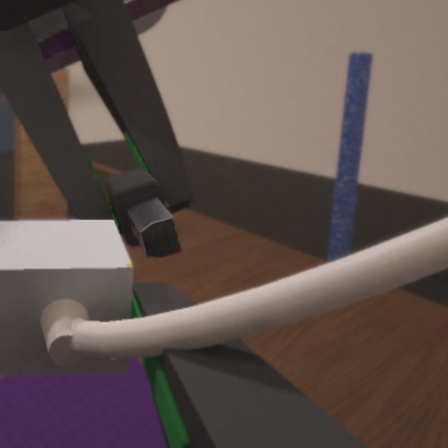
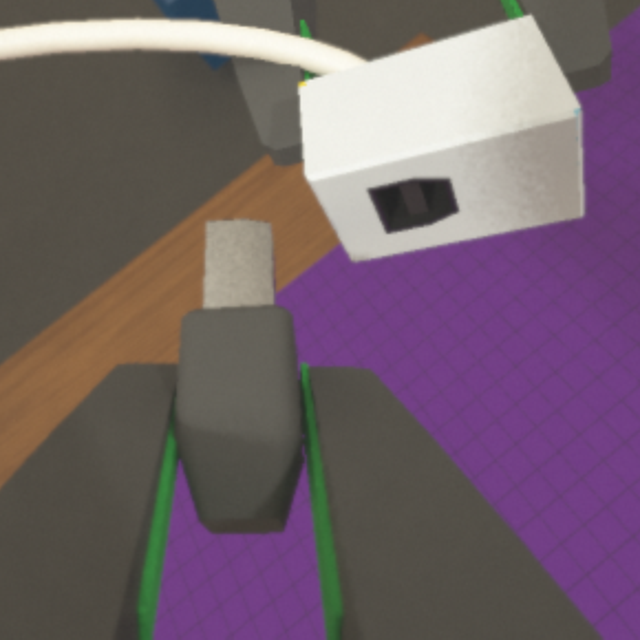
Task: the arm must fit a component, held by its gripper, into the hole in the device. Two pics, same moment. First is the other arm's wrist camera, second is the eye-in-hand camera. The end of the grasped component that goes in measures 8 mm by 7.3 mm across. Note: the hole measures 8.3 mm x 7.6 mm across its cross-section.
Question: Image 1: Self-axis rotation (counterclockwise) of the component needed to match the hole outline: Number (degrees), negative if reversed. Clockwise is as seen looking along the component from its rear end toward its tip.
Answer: +17

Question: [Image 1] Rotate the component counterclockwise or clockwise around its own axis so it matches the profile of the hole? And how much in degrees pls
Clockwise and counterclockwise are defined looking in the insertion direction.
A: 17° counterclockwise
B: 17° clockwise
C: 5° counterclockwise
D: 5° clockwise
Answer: A

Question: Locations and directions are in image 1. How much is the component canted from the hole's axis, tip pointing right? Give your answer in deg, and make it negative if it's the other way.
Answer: +1

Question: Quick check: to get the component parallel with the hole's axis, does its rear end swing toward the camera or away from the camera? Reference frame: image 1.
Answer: Toward

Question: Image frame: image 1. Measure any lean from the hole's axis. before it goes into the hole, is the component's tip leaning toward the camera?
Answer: yes

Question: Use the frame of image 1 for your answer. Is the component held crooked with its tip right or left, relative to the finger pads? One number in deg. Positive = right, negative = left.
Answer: +1

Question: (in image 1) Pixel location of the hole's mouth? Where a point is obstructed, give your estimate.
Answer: [58, 261]

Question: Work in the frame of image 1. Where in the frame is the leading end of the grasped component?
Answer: [160, 239]

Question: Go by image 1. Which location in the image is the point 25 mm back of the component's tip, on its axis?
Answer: [130, 195]

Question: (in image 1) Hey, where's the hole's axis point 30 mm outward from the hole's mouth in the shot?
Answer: [52, 198]

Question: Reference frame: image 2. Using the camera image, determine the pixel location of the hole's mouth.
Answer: [415, 204]

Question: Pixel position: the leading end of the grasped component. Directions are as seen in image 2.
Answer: [241, 235]

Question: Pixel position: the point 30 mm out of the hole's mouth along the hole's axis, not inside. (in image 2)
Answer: [482, 502]

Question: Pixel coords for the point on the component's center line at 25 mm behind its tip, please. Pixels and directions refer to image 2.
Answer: [243, 470]

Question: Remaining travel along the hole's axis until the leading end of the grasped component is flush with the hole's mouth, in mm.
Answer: 1.5 mm

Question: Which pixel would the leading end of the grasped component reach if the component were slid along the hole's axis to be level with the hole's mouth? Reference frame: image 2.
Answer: [242, 225]

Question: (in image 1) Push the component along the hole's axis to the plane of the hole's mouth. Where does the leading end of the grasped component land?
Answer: [162, 243]
